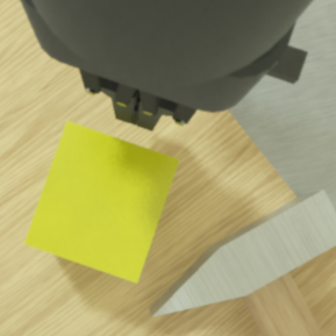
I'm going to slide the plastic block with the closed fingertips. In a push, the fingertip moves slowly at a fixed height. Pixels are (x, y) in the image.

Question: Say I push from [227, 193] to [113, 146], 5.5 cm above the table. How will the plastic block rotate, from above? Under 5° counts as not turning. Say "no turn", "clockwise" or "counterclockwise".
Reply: counterclockwise
